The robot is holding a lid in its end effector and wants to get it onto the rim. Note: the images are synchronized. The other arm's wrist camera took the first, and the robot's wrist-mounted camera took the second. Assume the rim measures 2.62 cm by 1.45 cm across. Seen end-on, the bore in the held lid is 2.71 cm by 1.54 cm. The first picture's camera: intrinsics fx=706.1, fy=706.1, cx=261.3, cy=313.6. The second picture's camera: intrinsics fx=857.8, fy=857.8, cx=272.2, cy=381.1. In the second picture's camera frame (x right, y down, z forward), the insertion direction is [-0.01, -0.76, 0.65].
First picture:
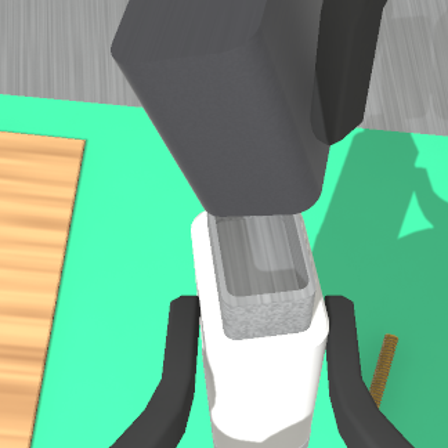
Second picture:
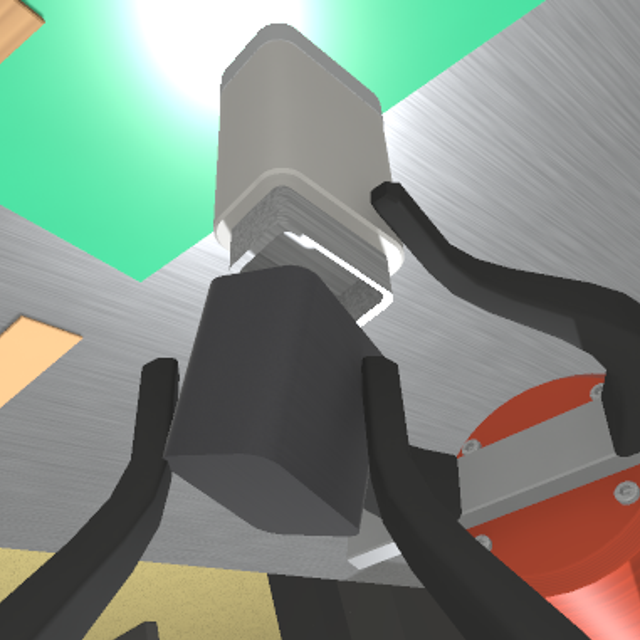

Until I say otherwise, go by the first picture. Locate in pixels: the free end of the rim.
(258, 234)
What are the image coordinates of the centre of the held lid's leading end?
(275, 135)
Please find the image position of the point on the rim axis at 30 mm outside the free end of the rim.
(261, 78)
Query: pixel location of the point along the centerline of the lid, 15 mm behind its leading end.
(242, 55)
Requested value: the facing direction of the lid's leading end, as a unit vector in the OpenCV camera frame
[0.30, 0.48, 0.82]
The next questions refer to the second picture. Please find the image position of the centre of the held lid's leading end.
(302, 324)
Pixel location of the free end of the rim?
(312, 285)
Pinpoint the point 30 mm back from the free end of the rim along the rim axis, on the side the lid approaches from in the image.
(320, 428)
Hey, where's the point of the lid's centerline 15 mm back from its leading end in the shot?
(282, 414)
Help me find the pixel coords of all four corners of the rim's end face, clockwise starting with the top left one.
(224, 273), (281, 219), (398, 298), (339, 343)
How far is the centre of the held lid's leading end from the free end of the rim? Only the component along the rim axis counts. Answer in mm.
15.2 mm
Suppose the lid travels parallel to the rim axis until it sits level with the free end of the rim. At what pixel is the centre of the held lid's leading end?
(299, 257)
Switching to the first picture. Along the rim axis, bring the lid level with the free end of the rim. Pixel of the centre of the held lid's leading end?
(271, 205)
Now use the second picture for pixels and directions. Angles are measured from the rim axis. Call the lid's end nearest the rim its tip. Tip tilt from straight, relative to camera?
14° toward the camera.
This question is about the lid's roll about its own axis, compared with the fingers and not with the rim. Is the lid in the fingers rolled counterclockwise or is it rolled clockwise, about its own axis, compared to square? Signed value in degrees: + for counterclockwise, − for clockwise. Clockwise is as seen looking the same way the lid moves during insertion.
30
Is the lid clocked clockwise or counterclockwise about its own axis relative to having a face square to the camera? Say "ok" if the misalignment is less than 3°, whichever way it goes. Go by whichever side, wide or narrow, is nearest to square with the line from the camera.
Counterclockwise
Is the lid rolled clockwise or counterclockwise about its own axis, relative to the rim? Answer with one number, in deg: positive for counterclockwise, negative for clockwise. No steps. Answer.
-21
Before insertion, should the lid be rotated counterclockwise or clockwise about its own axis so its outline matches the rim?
Counterclockwise
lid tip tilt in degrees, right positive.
13
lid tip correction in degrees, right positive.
-13
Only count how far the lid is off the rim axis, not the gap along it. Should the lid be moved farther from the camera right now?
Yes
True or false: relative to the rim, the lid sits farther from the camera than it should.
False
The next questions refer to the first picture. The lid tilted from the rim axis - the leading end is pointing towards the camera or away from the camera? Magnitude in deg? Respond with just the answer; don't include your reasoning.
4° away
